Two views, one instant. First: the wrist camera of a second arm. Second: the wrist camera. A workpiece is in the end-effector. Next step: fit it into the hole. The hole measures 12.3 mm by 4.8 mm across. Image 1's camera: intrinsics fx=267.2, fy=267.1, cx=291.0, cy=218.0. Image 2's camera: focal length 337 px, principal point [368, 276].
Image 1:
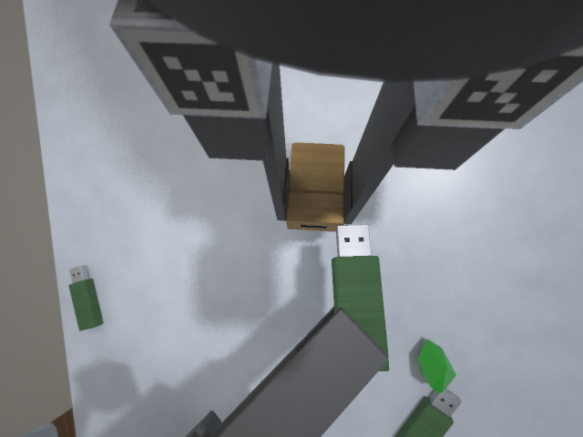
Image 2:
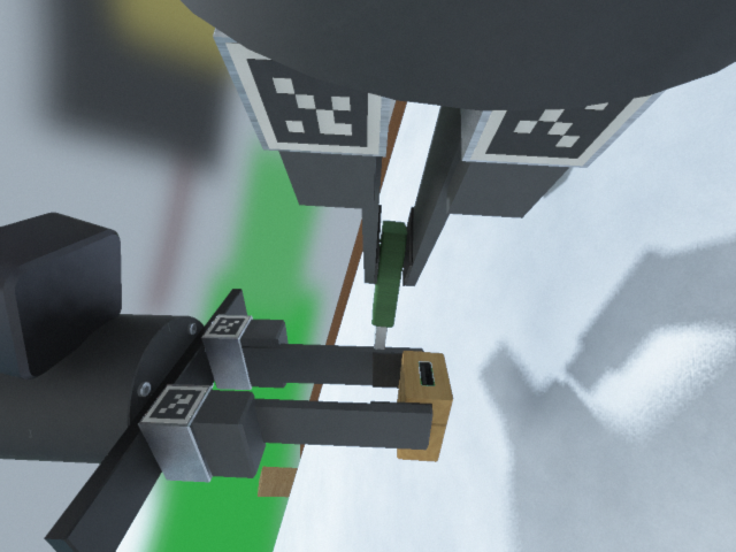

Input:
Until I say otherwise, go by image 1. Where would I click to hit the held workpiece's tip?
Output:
[351, 225]

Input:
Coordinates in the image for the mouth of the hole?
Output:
[313, 226]

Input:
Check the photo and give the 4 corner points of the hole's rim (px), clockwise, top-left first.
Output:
[300, 224], [327, 226], [326, 228], [300, 227]

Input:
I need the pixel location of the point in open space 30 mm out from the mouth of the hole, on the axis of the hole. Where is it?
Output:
[310, 294]

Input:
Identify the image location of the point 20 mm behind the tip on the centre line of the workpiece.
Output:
[355, 278]

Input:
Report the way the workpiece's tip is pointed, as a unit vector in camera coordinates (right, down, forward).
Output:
[-0.03, -0.98, 0.21]

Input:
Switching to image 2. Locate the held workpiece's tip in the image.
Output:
[379, 340]

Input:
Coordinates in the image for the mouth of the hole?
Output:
[426, 373]

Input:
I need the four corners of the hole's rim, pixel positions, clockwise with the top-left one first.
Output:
[418, 361], [430, 362], [434, 386], [421, 385]

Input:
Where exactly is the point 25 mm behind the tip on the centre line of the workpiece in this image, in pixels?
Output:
[386, 288]

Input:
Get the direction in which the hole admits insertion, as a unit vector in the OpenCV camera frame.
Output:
[-0.04, 0.87, 0.49]

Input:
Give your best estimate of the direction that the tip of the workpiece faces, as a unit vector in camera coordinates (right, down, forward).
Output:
[-0.10, 0.91, 0.41]

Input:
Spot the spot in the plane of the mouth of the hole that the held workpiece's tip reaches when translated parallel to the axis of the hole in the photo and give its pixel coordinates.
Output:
[378, 346]

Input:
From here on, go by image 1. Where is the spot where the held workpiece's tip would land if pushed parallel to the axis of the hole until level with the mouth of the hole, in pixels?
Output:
[351, 217]

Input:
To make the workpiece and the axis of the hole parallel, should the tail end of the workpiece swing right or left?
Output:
left

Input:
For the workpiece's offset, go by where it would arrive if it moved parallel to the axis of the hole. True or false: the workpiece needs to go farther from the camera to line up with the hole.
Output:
True

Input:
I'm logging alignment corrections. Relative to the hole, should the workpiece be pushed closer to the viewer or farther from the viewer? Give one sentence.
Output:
It should be pushed farther from the viewer.

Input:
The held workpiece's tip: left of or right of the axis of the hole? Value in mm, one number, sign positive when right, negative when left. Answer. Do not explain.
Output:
16

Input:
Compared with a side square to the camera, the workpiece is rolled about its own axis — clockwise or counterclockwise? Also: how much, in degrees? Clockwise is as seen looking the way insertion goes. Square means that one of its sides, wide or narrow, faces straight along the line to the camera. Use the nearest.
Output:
12° clockwise

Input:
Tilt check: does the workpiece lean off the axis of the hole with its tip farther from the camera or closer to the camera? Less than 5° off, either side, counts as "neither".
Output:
neither
